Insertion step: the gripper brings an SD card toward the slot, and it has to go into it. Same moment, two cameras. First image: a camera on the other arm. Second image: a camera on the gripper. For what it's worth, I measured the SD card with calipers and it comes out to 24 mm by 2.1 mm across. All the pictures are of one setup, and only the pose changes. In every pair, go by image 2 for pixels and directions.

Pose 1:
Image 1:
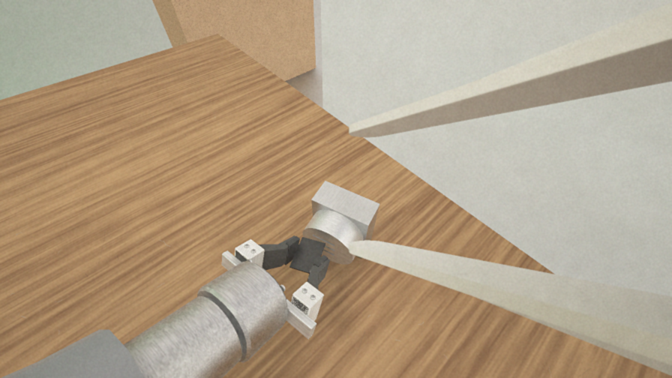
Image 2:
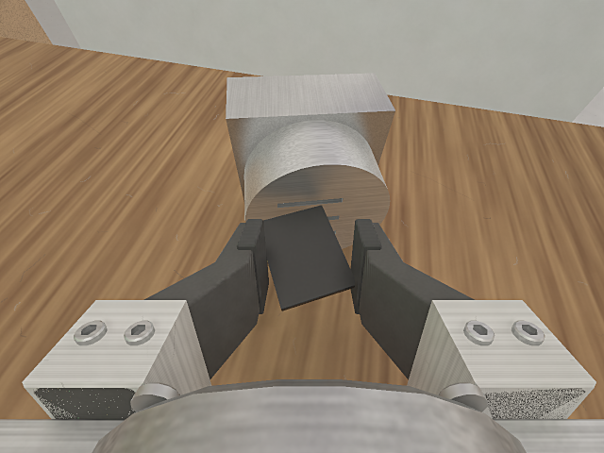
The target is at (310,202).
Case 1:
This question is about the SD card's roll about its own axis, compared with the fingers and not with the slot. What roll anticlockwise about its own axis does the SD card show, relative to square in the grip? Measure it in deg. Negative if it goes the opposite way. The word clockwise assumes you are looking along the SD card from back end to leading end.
-0.8

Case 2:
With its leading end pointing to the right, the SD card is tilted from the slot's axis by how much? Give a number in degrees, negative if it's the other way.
-10.0

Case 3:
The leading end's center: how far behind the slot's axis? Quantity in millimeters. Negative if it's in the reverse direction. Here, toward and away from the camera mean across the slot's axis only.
-1
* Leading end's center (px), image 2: (289,214)
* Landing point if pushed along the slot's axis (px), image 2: (288,204)

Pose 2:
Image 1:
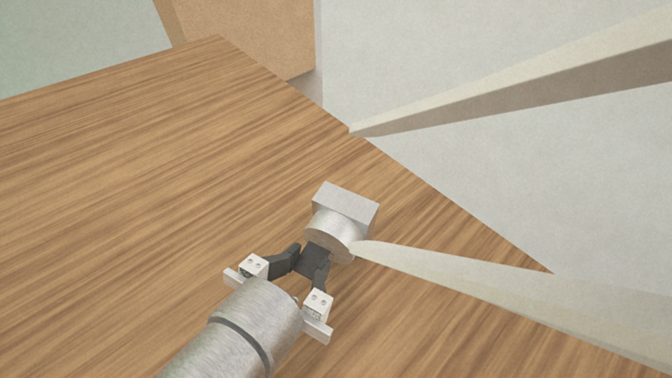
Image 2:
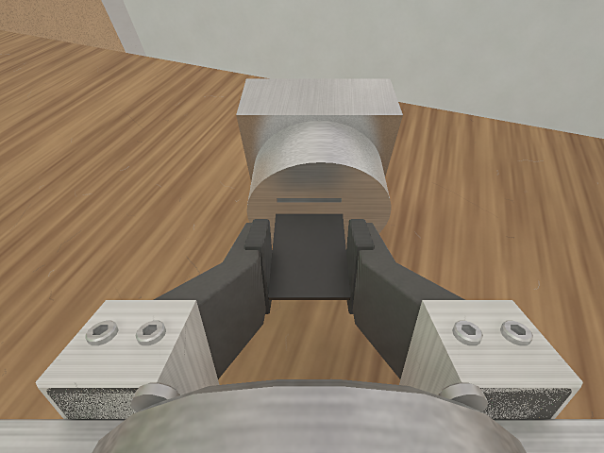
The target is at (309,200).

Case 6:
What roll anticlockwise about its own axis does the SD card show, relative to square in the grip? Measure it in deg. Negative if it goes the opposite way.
0.0

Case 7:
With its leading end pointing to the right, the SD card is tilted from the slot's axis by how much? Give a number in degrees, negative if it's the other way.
0.0

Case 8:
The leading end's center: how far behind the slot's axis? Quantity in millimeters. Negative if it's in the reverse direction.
0
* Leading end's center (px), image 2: (309,215)
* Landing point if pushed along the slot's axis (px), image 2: (309,200)

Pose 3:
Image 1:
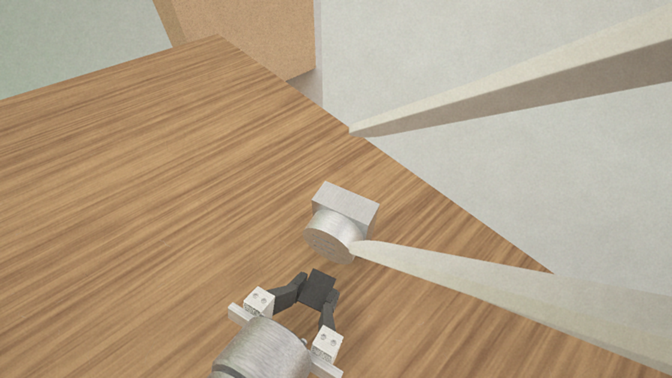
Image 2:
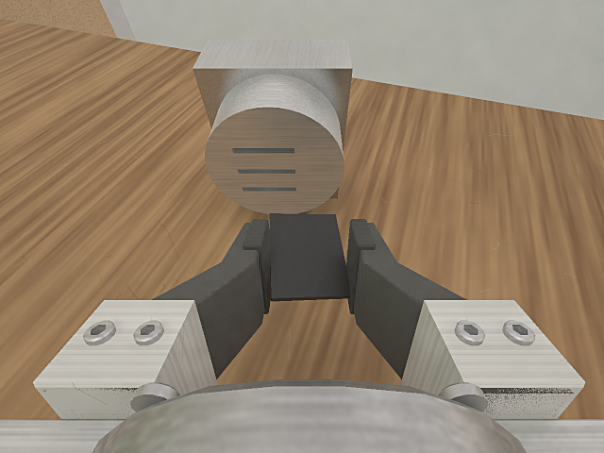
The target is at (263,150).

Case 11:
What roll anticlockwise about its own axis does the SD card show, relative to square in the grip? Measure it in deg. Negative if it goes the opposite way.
-8.3

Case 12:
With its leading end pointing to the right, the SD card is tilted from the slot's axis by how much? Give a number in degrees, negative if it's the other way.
-5.8

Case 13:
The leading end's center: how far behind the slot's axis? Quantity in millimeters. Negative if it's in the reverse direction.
6
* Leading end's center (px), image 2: (302,215)
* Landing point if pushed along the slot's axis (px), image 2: (303,167)

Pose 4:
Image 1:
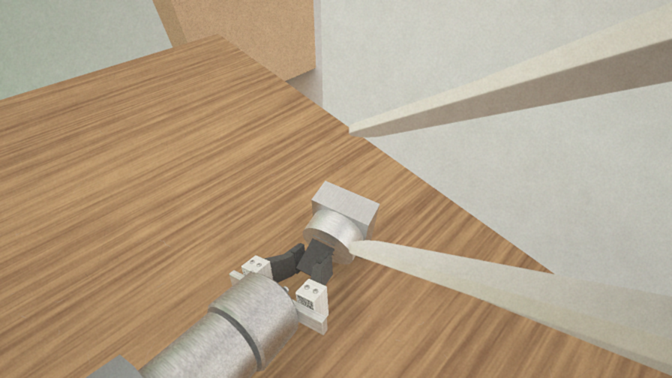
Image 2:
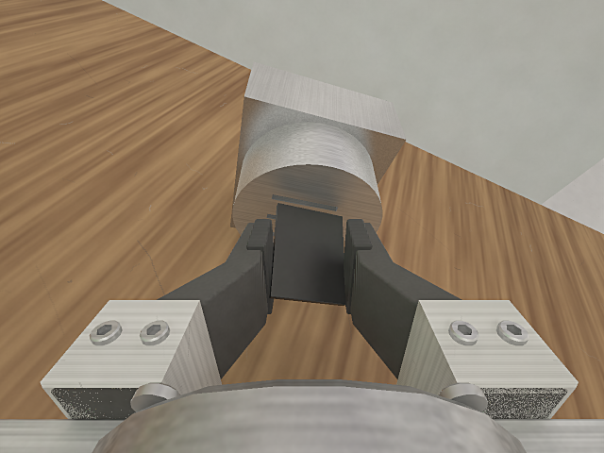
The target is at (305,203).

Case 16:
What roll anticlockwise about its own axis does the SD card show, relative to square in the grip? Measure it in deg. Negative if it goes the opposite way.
-20.3

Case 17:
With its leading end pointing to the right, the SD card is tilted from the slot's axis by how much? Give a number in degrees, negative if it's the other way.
1.3

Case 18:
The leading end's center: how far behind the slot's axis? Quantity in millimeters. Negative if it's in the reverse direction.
1
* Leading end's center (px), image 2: (310,211)
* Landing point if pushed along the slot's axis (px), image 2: (310,204)

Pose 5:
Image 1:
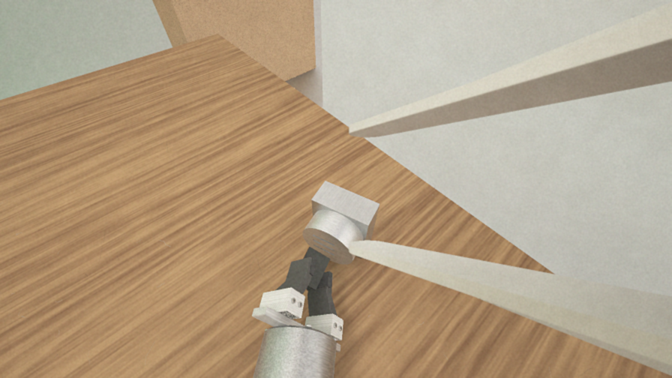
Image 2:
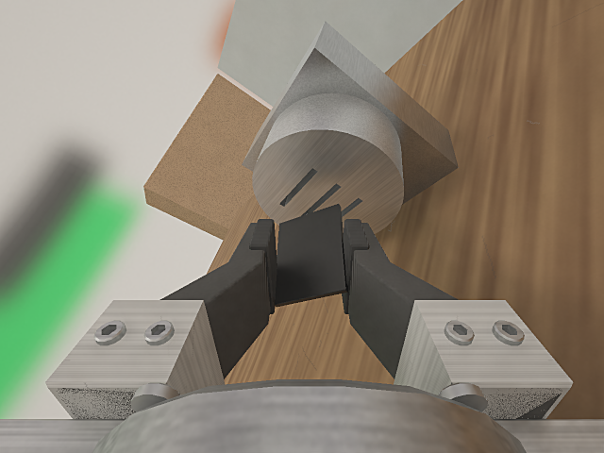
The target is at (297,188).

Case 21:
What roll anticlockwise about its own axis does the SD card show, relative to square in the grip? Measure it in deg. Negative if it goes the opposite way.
27.6

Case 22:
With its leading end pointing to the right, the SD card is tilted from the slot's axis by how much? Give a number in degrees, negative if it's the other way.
-9.5

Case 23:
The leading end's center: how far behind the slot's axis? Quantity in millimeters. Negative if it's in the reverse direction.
1
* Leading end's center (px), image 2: (309,215)
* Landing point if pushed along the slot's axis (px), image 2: (313,194)
